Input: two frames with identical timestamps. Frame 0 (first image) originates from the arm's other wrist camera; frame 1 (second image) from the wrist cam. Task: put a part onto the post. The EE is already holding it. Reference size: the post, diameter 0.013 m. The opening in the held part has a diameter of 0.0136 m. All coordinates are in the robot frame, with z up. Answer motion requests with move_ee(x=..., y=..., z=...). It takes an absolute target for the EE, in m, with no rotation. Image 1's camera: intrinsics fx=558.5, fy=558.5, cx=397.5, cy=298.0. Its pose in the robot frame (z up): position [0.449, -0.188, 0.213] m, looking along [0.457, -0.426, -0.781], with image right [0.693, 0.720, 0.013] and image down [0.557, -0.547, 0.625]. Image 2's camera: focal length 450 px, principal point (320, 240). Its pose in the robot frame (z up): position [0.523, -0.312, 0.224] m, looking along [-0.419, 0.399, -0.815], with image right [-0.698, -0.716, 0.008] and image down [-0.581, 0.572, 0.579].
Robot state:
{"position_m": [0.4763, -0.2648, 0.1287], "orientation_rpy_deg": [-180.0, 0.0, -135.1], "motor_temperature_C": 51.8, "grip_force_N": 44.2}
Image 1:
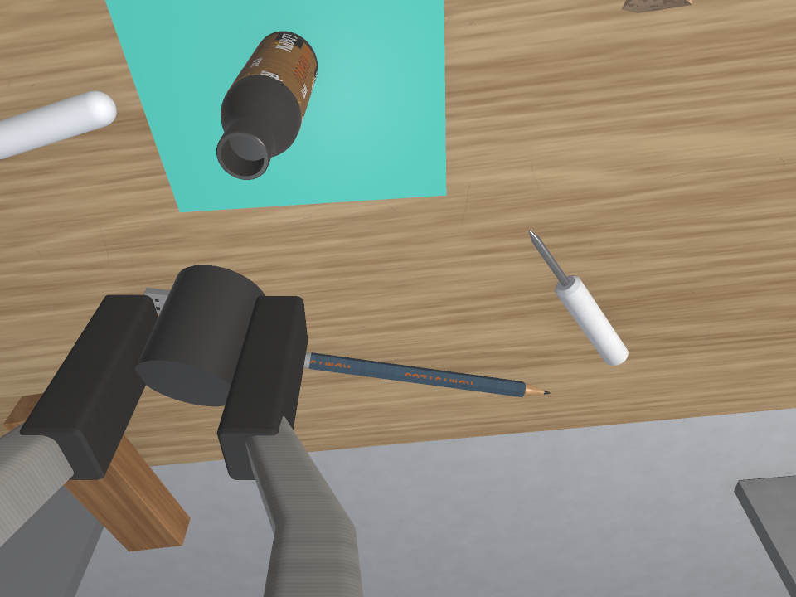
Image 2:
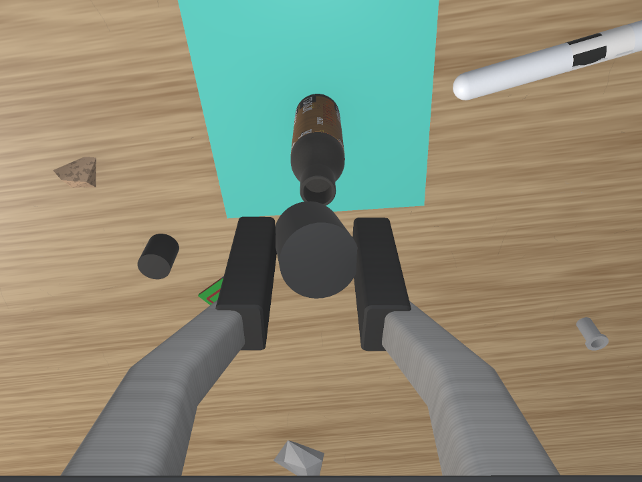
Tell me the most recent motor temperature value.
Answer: 51.8 C
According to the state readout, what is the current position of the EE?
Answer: [0.4763, -0.2648, 0.1287]
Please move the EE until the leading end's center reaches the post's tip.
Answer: move_ee(x=0.4669, y=-0.2596, z=0.0869)
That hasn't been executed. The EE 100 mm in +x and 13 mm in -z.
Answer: move_ee(x=0.5763, y=-0.2648, z=0.1157)
